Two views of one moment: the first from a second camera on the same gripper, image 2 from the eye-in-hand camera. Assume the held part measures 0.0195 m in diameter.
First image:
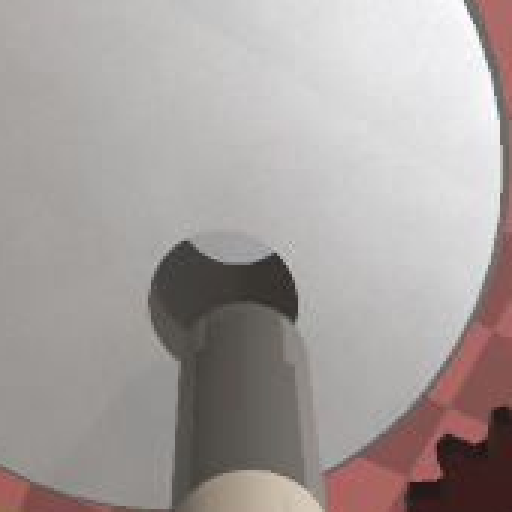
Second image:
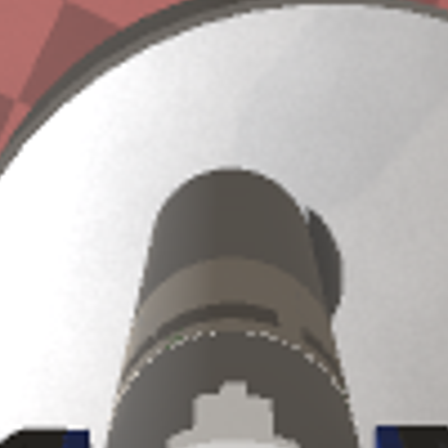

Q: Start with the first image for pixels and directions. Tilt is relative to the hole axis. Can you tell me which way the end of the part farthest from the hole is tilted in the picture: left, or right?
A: Right
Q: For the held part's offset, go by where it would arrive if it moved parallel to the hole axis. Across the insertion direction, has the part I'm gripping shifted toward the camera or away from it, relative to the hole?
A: It has shifted away from the camera.
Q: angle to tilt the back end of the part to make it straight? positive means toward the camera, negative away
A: -2°
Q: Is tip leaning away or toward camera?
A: away
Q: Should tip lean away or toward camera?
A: toward
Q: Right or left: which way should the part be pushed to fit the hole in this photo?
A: It should be pushed to the left.
